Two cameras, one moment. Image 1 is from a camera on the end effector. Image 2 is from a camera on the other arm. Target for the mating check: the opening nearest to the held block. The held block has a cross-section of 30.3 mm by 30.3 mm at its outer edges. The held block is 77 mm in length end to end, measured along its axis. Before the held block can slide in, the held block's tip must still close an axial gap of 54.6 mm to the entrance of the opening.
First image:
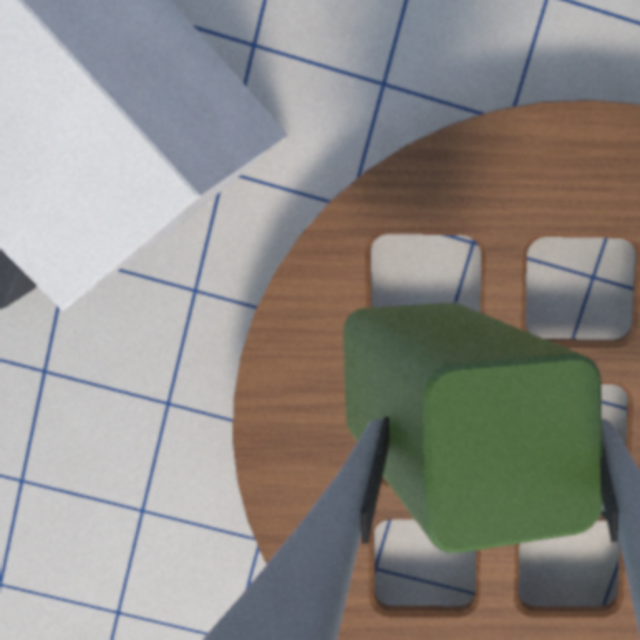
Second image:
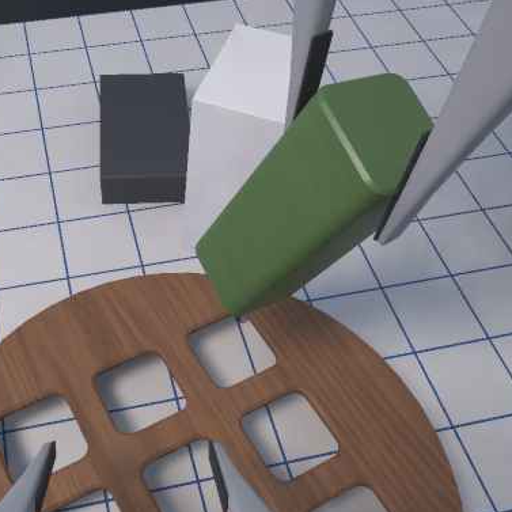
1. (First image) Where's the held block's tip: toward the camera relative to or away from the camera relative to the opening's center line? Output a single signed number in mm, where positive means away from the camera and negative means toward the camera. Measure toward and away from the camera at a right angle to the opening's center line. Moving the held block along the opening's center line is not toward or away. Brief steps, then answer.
The first image: tip at (408, 369), opening at (425, 289)
The second image: tip at (243, 270), opening at (232, 346)
Let g be the gap along the axis, d the offset away from the first image's camera, and s the offset to the right in the first image
s ≈ 0.4 mm
In the first image it looks 18.9 mm out along the axis: 0.29 g + 0.96 d = 18.9
In the second image it looks 26.9 mm out along the axis: 0.52 g - 0.44 d - 0.73 s = 26.9
Solving: g = 54.9 mm, d = 3.1 mm
Final answer: +3.1
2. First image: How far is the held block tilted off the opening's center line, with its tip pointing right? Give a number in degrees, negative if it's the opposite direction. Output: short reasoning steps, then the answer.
Tip at (408, 369)
50 mm back along its center line: (469, 415)
If it were straight, that would be at (386, 468)
The difference has a component of 69.6 px right
At about 5.41 px/mm, that's 69.6 / 5.41 = 12.9 mm
Its back end leans asin(12.9 / 50) = 15° that way, so its tip points left
Final answer: -15
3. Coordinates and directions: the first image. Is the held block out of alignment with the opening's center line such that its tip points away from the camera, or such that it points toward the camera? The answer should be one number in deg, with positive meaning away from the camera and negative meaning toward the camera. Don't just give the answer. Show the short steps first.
Tip at (408, 369)
50 mm back along its center line: (469, 415)
If it were straight, that would be at (386, 468)
The difference has a component of 60.5 px toward the camera
At about 5.01 px/mm, that's 60.5 / 5.01 = 12.1 mm
Its back end leans asin(12.1 / 50) = 14° that way, so its tip points away from the camera
Final answer: +14
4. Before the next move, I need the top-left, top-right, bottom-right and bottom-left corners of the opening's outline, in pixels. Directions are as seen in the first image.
(369, 235), (481, 237), (479, 342), (370, 340)
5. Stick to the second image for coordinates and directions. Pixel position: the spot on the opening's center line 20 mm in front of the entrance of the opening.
(238, 320)
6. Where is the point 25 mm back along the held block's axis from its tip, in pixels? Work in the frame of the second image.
(279, 235)
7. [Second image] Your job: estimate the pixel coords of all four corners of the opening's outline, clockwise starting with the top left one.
(182, 332), (243, 305), (282, 359), (219, 390)
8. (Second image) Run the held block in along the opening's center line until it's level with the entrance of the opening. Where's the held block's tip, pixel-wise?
(226, 348)
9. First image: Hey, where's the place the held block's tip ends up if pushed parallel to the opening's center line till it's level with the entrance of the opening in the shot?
(424, 299)
